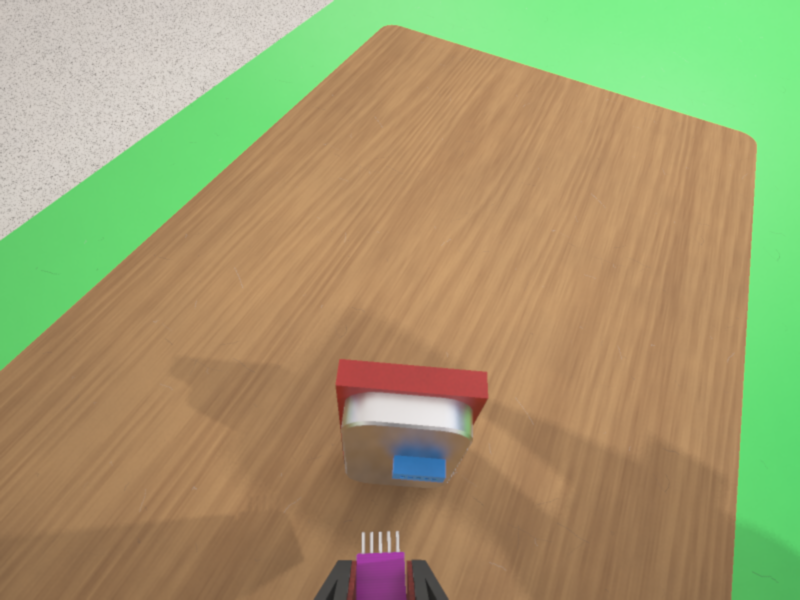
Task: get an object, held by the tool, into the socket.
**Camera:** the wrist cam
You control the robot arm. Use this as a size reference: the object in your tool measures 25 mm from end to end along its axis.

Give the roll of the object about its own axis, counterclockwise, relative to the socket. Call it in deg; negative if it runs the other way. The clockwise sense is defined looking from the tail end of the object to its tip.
2

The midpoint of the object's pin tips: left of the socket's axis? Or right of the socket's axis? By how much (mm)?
Left, 10.7 mm

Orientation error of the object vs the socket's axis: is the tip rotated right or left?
Left

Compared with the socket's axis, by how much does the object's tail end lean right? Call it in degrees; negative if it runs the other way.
6

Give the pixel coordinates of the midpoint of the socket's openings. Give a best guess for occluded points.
(418, 478)

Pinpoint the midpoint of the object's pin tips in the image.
(380, 532)

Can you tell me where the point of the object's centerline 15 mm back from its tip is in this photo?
(381, 591)

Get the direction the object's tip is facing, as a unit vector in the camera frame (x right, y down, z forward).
[-0.04, -0.82, 0.57]

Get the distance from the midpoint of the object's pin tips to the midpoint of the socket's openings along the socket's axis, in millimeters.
16.3 mm

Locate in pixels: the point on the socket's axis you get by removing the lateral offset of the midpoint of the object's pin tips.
(416, 534)

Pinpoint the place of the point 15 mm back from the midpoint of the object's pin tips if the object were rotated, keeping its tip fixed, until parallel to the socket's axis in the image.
(375, 591)

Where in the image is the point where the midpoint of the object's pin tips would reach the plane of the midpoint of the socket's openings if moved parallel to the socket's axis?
(384, 475)
